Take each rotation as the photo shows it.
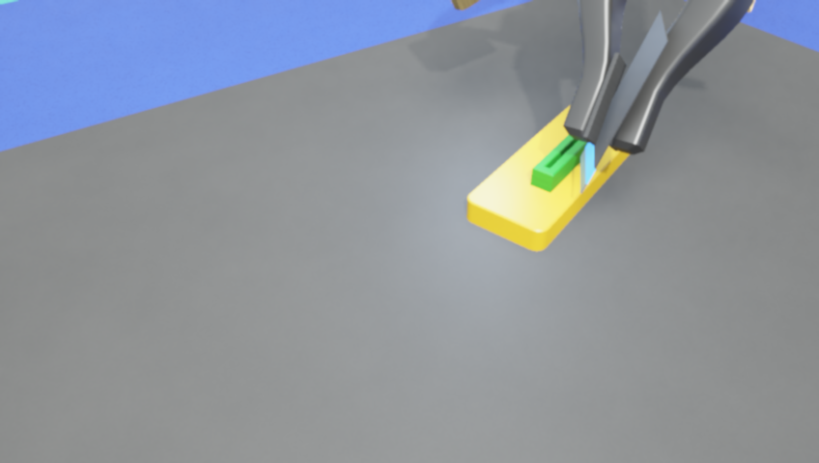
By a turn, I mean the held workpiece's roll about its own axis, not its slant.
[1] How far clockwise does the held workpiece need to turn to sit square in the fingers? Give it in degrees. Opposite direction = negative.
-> 28
